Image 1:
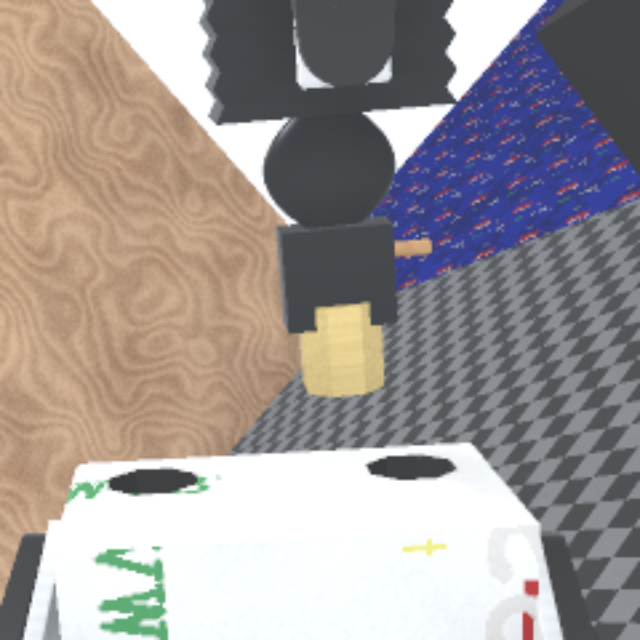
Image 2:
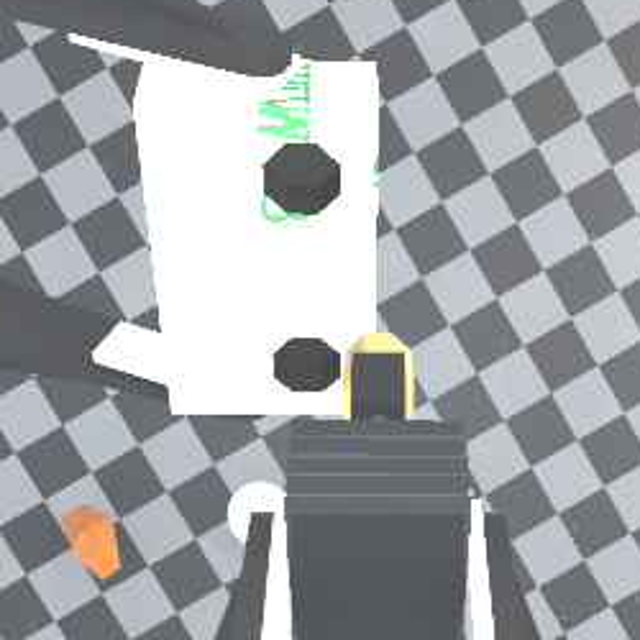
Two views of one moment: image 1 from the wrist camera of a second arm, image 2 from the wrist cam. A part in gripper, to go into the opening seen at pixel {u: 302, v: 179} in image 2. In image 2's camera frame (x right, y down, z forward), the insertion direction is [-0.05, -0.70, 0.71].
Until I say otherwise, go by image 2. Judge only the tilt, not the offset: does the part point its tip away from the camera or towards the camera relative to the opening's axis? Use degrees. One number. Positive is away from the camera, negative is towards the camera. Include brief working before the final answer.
Tip at [378, 360]
50 mm back along its center line: [378, 586]
If it were straight, that would be at [391, 599]
The difference has a component of 13.6 px towards the camera
At about 5.51 px/mm, that's 13.6 / 5.51 = 2.5 mm
Its back end leans asin(2.5 / 50) = 3° that way, so its tip points away from the camera
Answer: 3

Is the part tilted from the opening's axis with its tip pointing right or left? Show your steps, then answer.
Tip at [378, 360]
50 mm back along its center line: [378, 586]
If it were straight, that would be at [391, 599]
The difference has a component of 13.0 px left
At about 8.07 px/mm, that's 13.0 / 8.07 = 1.6 mm
Its back end leans asin(1.6 / 50) = 2° that way, so its tip points right
Answer: right

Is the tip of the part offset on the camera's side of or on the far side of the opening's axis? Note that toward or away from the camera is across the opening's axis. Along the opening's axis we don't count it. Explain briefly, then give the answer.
Image 2: tip at [378, 360], opening at [302, 179]
Image 1: tip at [343, 386], opening at [152, 481]
Let g be the gap along the axis, d the offset away from image 2's camera, and s the offset to the right in image 2
s ≈ 10.7 mm
In image 2 it looks 26.1 mm out along the axis: 0.47 g + 0.88 d - 0.06 s = 26.1
In image 1 it looks 10.8 mm out along the axis: 0.96 g - 0.01 d + 0.28 s = 10.8
Solving: g = 8.4 mm, d = 25.9 mm
Answer: far side
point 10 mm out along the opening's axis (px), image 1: [146, 403]
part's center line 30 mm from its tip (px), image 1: [328, 151]
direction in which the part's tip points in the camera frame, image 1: [0.08, 0.92, 0.38]
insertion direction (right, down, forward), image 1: [0.03, 0.94, 0.34]
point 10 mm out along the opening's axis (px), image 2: [301, 215]
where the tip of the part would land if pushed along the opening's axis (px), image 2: [376, 329]
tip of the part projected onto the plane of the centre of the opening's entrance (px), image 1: [344, 447]
